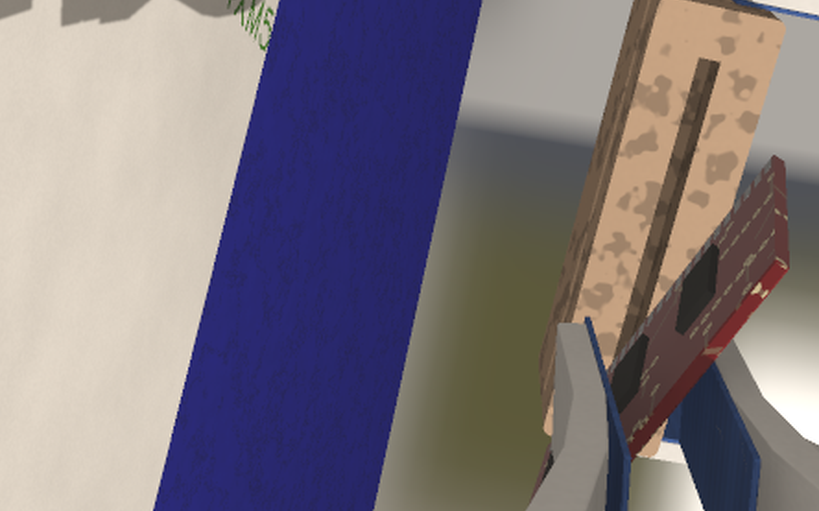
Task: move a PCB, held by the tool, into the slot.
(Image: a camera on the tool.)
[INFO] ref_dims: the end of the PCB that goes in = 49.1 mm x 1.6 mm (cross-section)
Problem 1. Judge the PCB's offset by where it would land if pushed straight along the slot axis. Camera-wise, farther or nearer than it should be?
Farther
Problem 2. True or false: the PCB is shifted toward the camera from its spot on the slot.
False
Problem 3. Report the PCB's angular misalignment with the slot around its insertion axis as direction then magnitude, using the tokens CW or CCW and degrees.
CW 19
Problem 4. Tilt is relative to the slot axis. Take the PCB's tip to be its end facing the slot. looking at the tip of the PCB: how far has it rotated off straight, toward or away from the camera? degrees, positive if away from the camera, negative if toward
+4°
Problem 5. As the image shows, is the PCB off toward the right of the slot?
No
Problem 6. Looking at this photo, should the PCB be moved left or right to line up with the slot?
It should be moved right.
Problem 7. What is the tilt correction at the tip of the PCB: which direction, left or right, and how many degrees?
Left, 10°
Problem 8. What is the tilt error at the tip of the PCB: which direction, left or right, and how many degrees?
Right, 10°
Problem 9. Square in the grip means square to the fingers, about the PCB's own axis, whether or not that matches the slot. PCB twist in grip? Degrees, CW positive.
+31°
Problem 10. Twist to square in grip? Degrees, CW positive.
-31°
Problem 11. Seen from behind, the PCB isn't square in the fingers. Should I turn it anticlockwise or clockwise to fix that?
anticlockwise
